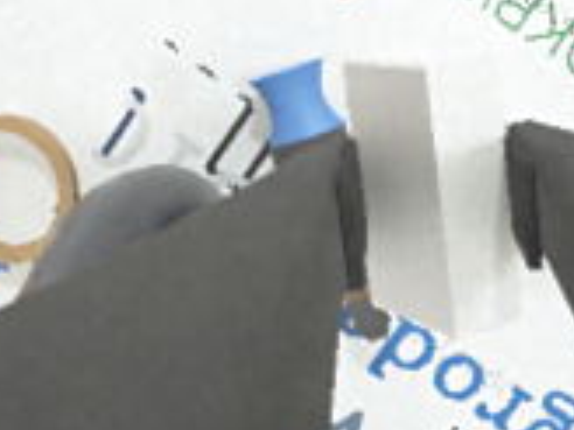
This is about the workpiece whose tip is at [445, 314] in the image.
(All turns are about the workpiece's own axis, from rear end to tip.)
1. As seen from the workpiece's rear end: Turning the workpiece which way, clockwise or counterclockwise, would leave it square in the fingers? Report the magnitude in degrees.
31.5° clockwise
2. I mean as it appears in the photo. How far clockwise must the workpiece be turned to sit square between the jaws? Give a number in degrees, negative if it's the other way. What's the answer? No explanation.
31.5
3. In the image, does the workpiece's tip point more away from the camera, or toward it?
Away
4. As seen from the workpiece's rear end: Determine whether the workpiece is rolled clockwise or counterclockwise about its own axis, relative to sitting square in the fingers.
Counterclockwise
